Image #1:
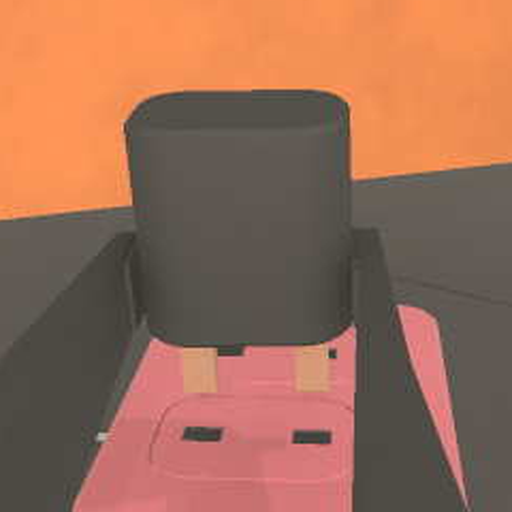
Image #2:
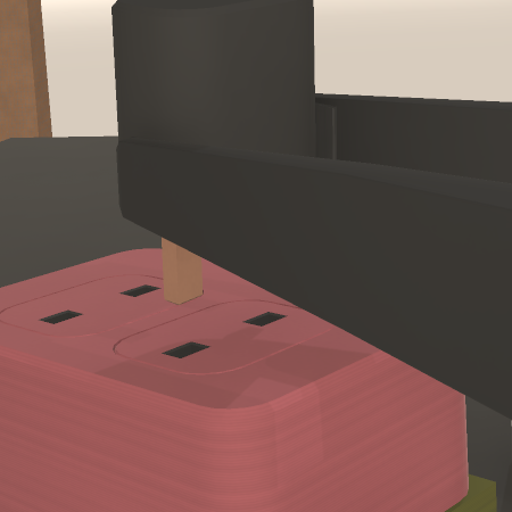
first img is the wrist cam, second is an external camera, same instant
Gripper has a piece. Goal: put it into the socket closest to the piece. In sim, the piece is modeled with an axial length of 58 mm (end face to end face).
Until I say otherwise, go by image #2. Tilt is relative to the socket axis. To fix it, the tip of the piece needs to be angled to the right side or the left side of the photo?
It needs to be angled to the right side.
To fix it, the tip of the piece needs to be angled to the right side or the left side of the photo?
It needs to be angled to the right side.
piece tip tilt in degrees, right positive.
-2
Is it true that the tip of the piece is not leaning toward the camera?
Yes
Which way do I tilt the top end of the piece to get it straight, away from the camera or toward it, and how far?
Away from the camera, 6 degrees
